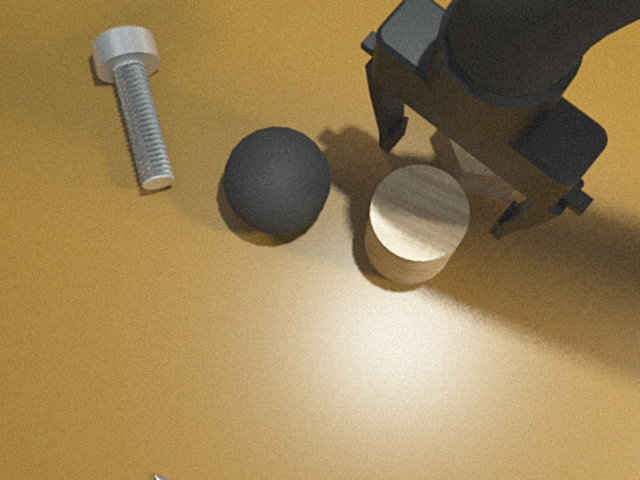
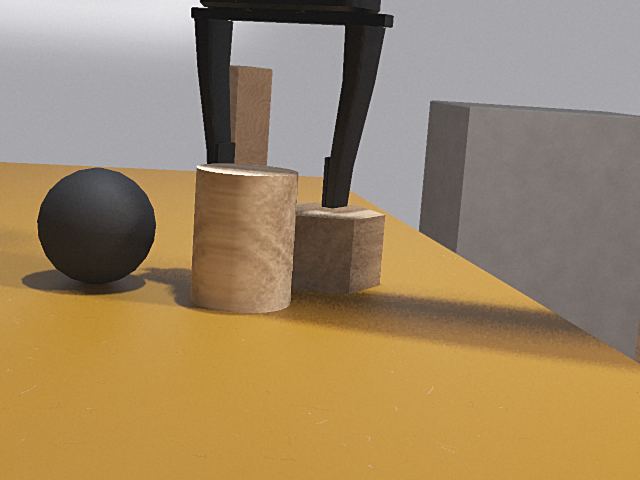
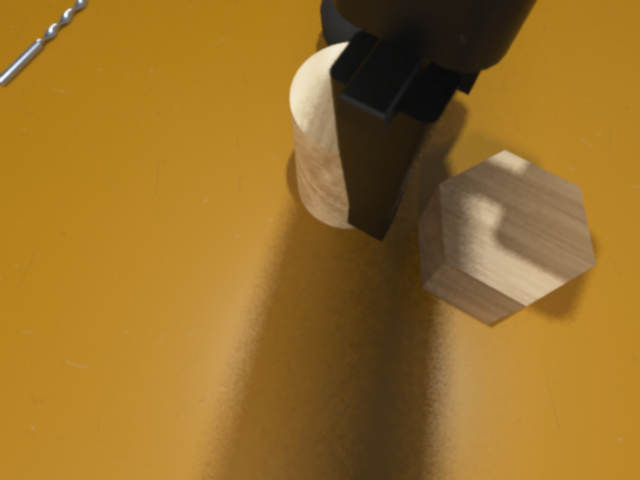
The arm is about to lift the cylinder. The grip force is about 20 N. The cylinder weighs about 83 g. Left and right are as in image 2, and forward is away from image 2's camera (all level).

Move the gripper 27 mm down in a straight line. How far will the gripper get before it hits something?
All the way
